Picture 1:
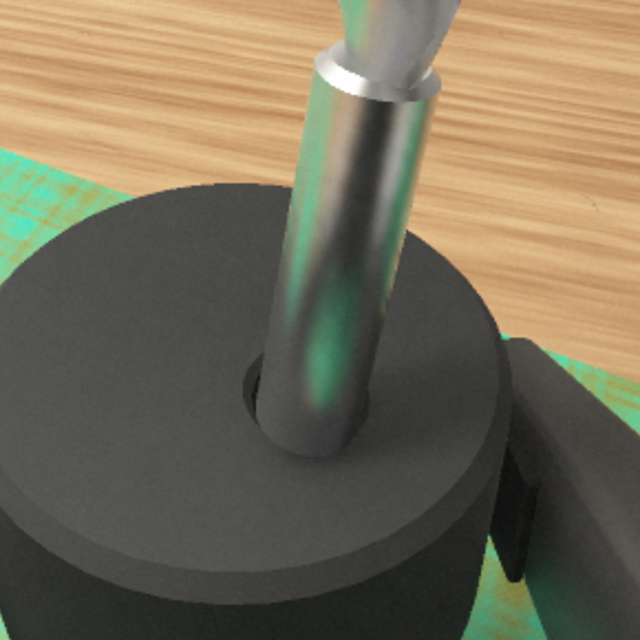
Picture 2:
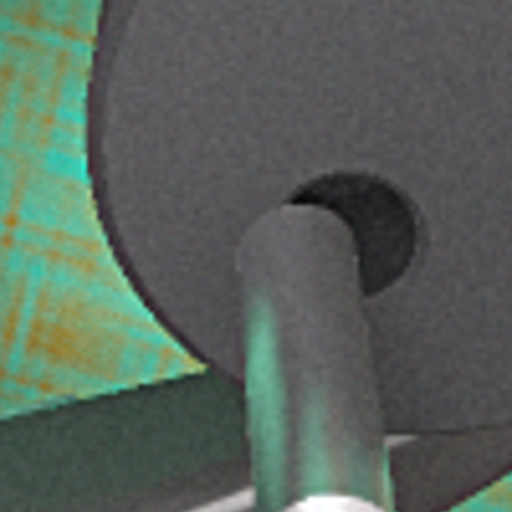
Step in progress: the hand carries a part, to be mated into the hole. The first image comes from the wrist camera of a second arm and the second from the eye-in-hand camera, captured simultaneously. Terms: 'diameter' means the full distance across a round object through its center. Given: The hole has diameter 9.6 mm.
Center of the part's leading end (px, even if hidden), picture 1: (305, 420)
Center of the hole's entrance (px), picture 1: (311, 390)
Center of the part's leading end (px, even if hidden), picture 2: (296, 246)
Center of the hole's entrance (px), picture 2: (348, 244)
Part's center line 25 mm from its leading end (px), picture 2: (322, 490)
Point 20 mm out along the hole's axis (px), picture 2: (366, 400)
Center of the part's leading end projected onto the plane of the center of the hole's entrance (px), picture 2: (296, 243)
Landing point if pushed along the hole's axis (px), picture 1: (305, 425)
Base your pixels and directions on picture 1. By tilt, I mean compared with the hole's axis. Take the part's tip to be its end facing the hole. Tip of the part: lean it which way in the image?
Right
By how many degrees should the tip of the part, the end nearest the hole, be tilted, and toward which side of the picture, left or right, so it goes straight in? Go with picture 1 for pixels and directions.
6° to the right
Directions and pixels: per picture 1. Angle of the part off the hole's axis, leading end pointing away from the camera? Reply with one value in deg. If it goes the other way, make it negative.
-1
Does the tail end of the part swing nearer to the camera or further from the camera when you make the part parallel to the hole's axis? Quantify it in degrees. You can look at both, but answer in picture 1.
Nearer, 1 deg
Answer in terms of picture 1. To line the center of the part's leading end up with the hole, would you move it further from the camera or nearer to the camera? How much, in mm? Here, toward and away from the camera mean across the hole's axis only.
Further, 4 mm
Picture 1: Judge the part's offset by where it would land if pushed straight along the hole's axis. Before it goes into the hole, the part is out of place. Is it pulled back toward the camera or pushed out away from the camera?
Pulled back
